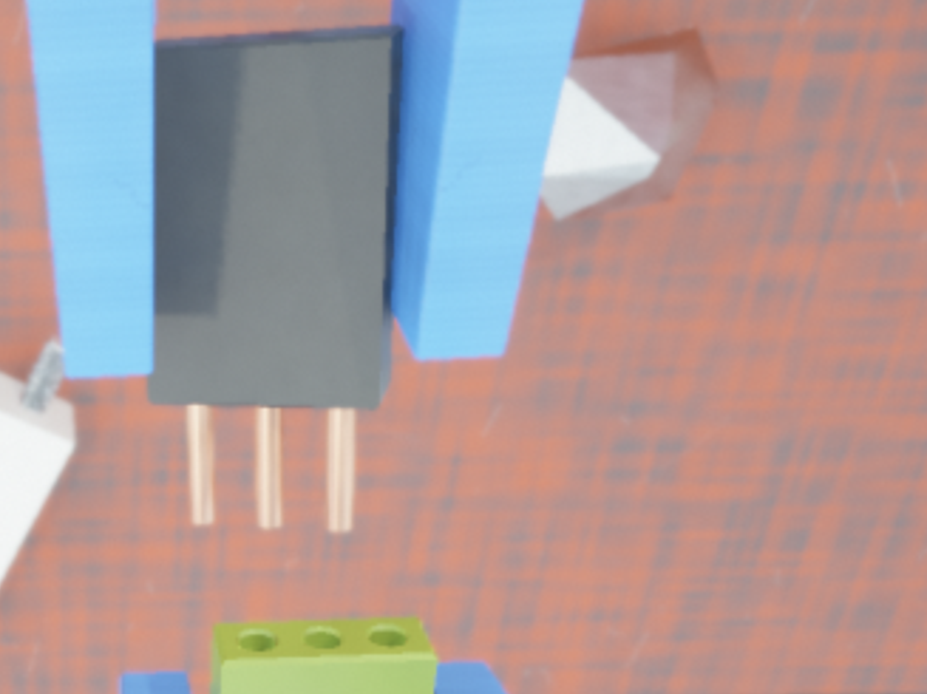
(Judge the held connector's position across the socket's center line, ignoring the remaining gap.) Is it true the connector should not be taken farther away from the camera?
No

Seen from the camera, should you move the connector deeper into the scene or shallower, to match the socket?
Deeper

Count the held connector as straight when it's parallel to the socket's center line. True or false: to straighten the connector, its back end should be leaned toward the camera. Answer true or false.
true

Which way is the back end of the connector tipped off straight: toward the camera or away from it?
The back end is tipped away from the camera.

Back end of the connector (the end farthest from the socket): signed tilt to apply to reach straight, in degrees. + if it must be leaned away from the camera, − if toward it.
-3.8°

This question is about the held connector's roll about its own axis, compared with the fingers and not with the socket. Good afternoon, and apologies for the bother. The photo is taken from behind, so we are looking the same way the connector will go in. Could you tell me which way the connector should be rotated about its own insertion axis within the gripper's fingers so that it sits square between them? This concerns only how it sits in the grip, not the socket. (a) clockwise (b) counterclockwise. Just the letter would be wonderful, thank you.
b

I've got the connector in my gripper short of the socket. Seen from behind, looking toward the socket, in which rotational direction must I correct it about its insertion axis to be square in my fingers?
Counter-clockwise

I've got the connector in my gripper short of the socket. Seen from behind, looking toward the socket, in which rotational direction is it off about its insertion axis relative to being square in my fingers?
Clockwise

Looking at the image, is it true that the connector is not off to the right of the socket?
Yes

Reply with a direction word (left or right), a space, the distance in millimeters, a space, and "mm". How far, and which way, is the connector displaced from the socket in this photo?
left 4.5 mm

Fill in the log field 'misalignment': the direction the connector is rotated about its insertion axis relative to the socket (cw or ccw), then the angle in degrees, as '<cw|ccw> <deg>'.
cw 19.7

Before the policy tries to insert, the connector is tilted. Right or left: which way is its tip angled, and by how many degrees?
Right, 3.3 degrees

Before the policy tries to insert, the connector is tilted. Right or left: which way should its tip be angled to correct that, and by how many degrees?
Left, 3.3 degrees
